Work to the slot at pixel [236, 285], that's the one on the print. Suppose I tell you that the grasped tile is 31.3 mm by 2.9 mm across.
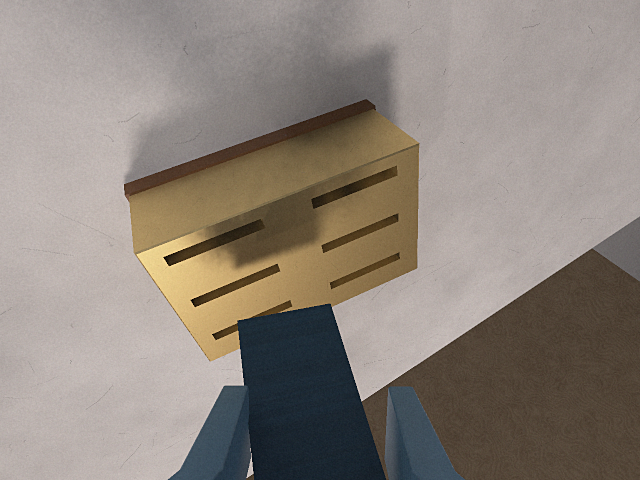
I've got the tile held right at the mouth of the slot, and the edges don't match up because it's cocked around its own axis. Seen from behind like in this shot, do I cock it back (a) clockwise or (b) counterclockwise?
b
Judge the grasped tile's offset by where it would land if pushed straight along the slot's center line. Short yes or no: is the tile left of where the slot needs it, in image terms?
No
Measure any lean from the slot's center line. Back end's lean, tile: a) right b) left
b
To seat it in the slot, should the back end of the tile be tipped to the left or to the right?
right
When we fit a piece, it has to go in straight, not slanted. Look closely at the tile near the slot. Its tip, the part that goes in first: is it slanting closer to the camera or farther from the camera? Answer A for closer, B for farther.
A
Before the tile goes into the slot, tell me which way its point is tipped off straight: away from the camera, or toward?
Toward
